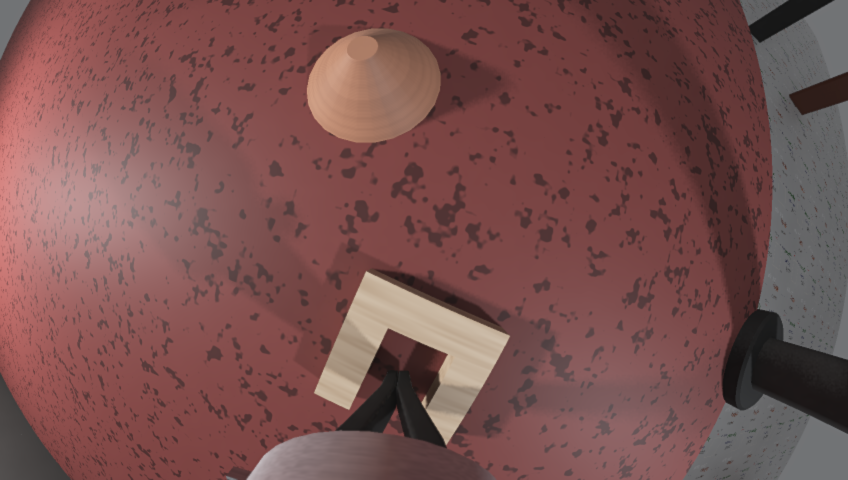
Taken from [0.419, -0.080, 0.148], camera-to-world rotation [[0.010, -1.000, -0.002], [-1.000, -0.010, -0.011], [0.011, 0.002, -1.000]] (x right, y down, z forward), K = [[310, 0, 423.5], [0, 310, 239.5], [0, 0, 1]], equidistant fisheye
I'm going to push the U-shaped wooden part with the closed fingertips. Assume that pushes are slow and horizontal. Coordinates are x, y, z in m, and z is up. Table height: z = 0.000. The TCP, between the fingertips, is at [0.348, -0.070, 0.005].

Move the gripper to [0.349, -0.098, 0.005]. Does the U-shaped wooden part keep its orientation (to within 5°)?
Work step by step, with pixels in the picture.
The push goes from [398, 381] to [455, 380].
In the picture, it goes mostly right.
The center of mass is at [412, 355].
The push's line passes below the center of mass.
Pushing right, below the center of mass, turns it counterclockwise.
Answer: No

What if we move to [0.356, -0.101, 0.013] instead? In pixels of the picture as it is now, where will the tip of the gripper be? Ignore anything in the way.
[463, 374]
